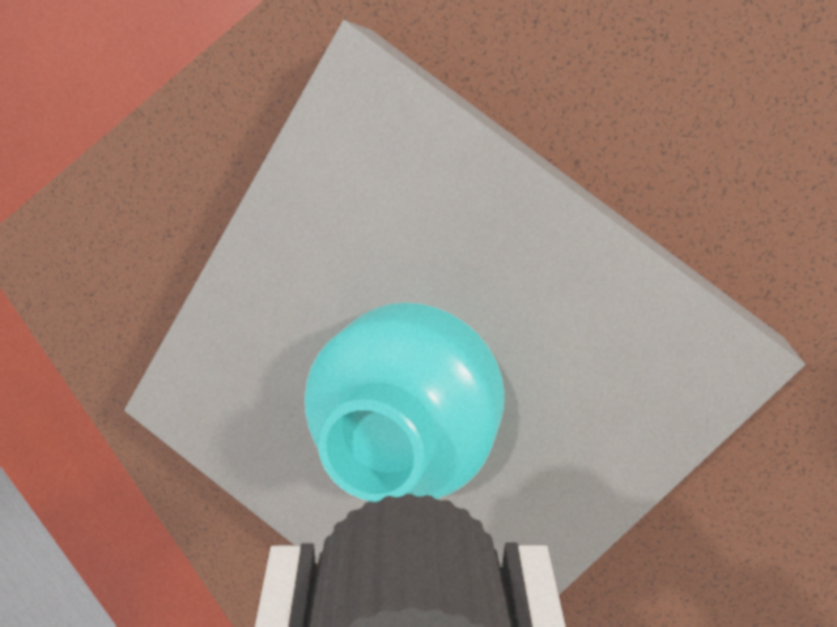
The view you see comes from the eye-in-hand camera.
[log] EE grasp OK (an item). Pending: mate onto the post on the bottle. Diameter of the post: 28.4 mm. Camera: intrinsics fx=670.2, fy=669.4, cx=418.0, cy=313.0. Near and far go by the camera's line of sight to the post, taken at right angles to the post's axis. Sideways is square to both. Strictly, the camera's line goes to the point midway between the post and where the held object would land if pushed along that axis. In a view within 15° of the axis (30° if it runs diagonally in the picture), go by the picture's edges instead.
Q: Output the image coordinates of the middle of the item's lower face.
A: x=408, y=570

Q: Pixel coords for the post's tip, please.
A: x=369, y=452

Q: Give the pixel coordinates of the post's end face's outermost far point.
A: x=348, y=492

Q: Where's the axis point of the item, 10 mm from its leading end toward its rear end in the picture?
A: x=409, y=610

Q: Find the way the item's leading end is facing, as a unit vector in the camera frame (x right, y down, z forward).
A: [-0.03, -0.34, 0.94]

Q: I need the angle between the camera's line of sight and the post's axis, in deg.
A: 34

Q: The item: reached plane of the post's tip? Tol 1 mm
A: No

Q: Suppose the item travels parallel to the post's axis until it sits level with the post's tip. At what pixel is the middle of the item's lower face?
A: x=454, y=464

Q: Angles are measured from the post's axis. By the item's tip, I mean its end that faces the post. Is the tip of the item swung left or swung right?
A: It's swung left.
